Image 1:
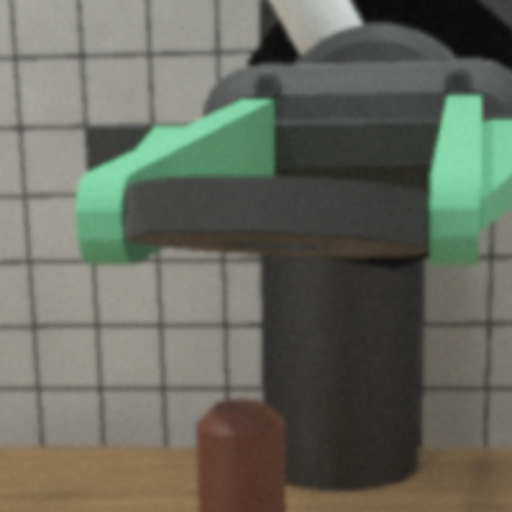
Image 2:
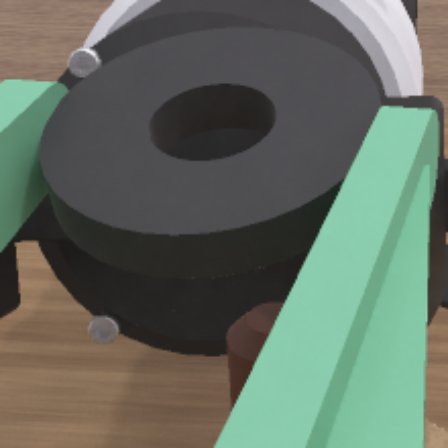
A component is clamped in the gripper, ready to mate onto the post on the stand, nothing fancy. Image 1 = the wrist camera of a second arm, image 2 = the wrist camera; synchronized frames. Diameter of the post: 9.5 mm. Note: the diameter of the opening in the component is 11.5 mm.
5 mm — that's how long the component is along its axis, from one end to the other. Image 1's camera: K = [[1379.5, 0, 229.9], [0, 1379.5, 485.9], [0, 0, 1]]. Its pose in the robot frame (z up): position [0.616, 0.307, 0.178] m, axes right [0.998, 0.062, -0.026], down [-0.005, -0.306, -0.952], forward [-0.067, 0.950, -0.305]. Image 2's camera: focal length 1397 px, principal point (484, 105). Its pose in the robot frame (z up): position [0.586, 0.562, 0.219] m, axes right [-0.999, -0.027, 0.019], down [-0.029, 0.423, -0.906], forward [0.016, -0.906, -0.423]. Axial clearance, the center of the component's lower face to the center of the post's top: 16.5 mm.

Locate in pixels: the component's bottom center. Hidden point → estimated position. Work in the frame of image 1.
(277, 246)
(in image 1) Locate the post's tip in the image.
(239, 404)
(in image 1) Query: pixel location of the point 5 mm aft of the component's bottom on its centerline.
(279, 196)
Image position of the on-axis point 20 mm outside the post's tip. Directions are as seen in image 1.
(234, 212)
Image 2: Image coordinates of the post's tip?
(274, 317)
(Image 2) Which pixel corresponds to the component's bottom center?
(221, 165)
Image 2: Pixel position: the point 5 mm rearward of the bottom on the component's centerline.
(212, 123)
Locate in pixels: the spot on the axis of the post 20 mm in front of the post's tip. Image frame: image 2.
(264, 133)
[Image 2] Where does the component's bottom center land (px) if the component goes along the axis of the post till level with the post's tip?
(231, 315)
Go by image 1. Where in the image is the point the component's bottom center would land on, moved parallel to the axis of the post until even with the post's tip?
(279, 404)
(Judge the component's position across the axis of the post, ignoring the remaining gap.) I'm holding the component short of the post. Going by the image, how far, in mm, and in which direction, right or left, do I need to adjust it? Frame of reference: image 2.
4.1 mm, right
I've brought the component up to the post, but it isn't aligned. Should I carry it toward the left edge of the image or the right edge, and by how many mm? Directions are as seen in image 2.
The right edge, 4.1 mm
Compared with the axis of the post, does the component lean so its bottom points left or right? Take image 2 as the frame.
Right
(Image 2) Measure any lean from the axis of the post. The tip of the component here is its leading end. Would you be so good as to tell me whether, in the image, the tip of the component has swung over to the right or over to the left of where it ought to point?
It has swung 5° over to the right.
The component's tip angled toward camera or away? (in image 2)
away
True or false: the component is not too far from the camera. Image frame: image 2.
False
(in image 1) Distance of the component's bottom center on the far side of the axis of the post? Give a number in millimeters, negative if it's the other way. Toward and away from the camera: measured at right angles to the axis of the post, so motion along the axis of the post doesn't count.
-0.3
